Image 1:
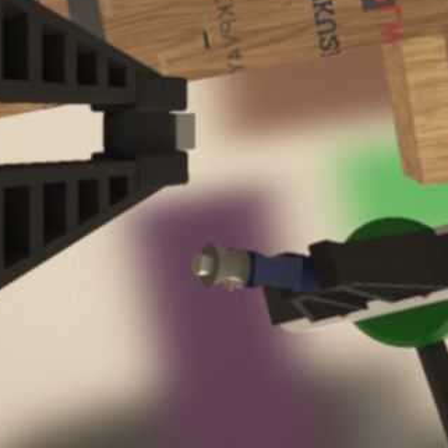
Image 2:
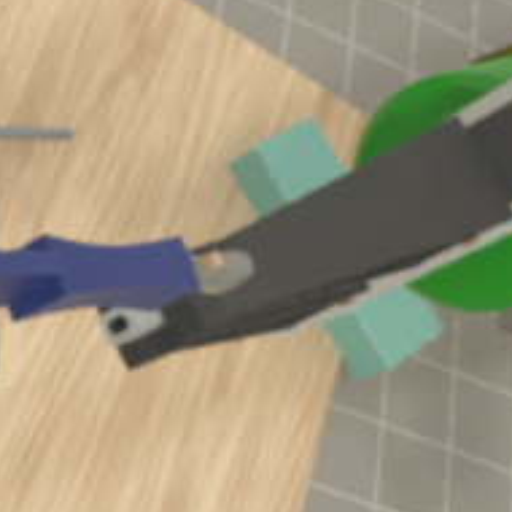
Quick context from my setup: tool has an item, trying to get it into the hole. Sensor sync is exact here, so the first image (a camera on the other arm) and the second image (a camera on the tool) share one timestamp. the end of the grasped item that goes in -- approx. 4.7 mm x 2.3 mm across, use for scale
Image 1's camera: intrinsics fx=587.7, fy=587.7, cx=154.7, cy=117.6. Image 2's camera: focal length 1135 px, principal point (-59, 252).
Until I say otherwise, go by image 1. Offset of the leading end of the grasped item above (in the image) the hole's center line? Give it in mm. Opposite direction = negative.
-30.1

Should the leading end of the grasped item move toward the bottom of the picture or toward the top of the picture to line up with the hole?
Up

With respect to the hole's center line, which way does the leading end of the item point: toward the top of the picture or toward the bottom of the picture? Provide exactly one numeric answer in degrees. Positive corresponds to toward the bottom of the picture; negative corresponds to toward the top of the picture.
-12

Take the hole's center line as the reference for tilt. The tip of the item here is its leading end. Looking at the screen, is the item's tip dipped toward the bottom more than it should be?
No

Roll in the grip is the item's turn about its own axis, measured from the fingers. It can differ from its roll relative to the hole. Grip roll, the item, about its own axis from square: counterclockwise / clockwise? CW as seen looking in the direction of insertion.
Counterclockwise

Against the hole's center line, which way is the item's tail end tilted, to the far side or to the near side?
Far side

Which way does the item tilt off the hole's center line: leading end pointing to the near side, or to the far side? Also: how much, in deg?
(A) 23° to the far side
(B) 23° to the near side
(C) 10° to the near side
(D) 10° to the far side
C
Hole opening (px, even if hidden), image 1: (185, 131)
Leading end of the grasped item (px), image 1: (197, 263)
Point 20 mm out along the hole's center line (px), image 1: (236, 131)
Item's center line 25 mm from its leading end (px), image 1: (246, 268)
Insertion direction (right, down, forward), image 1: [-0.69, -0.02, -0.72]
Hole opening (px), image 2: (118, 325)
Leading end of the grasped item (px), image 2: (240, 271)
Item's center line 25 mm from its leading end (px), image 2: (152, 274)
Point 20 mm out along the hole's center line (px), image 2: (37, 356)
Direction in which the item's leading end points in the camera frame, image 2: [0.68, 0.00, 0.73]
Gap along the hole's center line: 0.7 mm
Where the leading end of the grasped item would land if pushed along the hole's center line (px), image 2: (243, 270)
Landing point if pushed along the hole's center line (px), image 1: (195, 264)

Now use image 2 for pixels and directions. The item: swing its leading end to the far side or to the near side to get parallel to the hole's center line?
Near side

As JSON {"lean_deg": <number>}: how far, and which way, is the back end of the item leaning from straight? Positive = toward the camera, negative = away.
{"lean_deg": 12}

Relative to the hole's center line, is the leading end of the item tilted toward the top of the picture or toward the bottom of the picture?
Down

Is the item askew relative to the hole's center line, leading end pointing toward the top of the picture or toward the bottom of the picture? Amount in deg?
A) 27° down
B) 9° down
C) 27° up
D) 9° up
B
